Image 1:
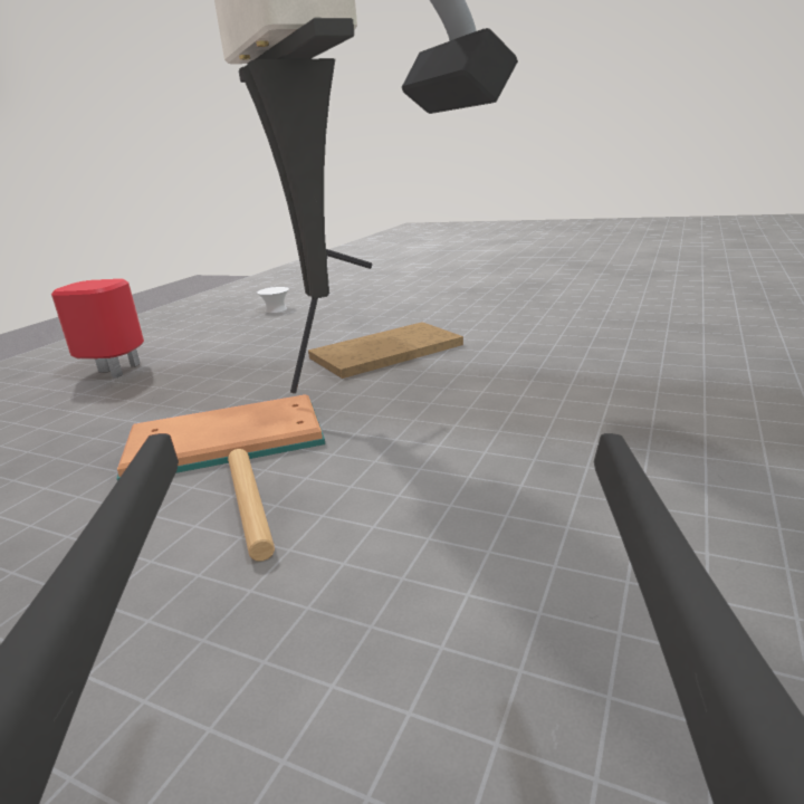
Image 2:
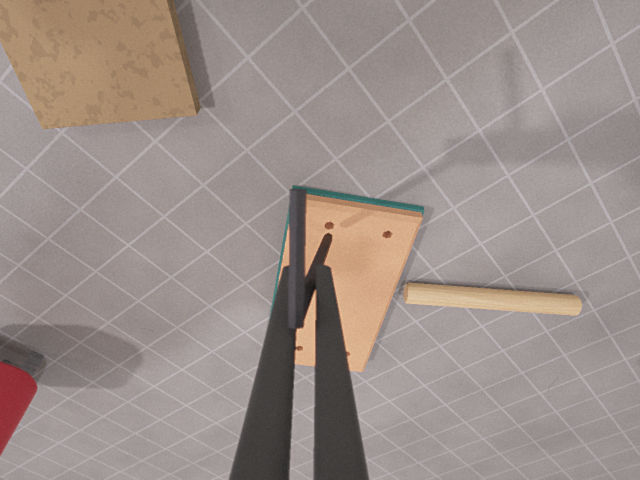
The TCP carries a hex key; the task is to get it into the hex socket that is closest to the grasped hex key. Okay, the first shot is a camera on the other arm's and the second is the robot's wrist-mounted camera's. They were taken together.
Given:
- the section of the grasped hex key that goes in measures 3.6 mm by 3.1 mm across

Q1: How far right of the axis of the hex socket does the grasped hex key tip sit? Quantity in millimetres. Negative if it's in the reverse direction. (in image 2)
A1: -1
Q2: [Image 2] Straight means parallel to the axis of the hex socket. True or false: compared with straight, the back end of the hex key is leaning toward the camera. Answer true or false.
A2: true
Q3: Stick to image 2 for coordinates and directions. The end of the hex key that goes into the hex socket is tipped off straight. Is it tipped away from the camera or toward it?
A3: away
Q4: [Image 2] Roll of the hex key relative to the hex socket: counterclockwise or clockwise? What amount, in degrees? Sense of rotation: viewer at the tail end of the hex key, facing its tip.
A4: Can't tell exactly from this view: probably between 2 deg counterclockwise and 32 deg counterclockwise. I'd look again from closer, or from another side.
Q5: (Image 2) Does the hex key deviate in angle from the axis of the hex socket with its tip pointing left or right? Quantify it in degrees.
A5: 5 deg right
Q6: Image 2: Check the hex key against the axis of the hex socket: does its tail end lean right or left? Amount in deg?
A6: 5 deg left
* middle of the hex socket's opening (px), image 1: (295, 405)
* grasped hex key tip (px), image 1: (293, 393)
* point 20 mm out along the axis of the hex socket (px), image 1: (289, 370)
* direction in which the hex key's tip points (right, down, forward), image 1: [-0.25, 0.96, 0.12]
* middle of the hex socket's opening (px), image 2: (329, 226)
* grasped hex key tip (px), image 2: (328, 237)
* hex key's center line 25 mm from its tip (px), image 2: (321, 254)
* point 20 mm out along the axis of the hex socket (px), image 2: (330, 259)
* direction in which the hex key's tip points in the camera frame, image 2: [0.10, -0.23, 0.97]
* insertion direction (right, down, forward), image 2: [0.00, -0.60, 0.80]
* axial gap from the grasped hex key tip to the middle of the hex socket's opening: 7 mm
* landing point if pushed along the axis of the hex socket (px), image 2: (328, 225)
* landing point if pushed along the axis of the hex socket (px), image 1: (295, 405)
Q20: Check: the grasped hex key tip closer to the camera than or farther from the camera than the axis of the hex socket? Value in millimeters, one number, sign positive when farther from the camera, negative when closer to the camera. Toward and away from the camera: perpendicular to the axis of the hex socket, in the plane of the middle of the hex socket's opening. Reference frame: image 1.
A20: +1
